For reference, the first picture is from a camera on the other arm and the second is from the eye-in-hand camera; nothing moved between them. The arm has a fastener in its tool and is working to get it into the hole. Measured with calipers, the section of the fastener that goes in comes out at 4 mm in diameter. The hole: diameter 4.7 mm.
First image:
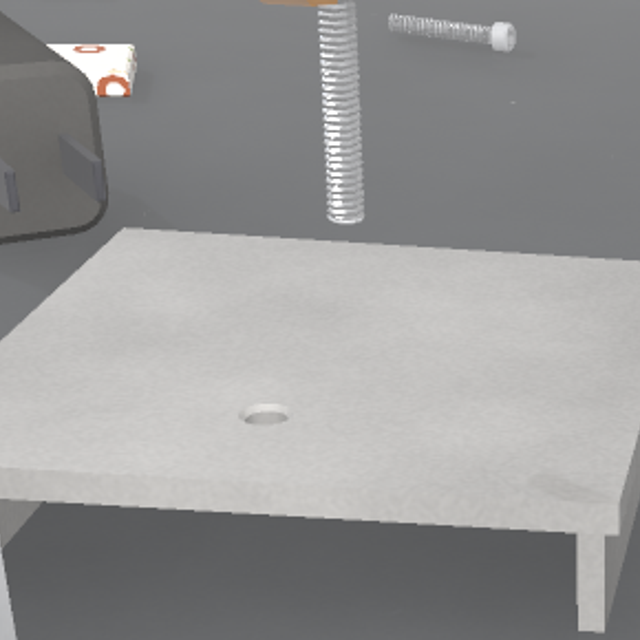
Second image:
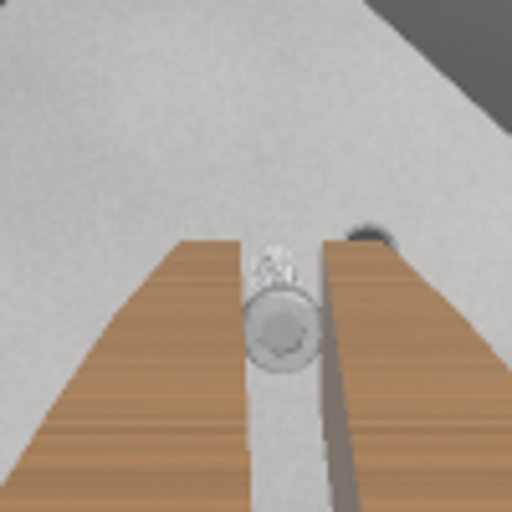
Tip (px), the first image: (346, 218)
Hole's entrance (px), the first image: (266, 414)
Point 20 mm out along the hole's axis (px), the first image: (249, 243)
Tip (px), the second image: (273, 267)
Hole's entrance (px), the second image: (367, 253)
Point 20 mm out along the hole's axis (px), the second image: (384, 299)
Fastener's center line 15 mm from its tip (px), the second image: (277, 299)
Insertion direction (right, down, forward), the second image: [0.00, -0.15, 0.99]
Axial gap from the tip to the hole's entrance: 22 mm
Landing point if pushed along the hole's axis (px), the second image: (265, 220)
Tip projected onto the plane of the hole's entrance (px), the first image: (359, 404)

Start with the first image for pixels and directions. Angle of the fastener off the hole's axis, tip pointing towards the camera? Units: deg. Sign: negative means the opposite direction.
-2

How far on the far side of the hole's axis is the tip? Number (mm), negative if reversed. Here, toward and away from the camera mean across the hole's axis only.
1

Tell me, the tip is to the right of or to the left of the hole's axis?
Right

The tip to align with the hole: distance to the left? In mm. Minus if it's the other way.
10

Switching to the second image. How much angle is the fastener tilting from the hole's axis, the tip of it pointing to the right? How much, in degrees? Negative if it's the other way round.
0
